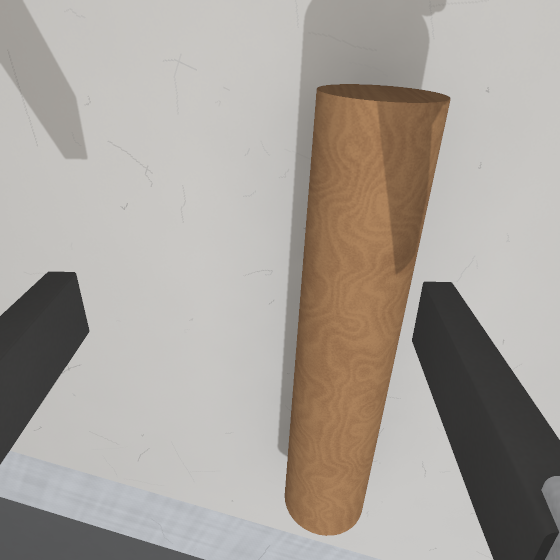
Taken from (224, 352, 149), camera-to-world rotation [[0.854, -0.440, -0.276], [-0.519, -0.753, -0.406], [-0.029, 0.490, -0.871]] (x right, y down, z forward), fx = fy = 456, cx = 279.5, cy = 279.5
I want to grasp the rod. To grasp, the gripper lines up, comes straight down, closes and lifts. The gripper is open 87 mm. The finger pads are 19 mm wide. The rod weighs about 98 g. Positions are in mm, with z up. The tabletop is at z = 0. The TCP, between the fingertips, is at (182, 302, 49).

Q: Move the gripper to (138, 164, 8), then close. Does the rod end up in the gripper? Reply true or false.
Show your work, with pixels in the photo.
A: Open fingertips: (247, 502) and (425, 508)
Their height above the table: 8 mm
Way in: clear.
Between the pads: nothing. They close 10 mm to the side of it.
Answer: false

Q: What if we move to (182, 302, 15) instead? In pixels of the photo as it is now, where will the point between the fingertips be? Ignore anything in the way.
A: (258, 250)

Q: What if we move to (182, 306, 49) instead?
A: (241, 297)

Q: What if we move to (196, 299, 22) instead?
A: (302, 248)

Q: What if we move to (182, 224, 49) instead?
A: (378, 480)
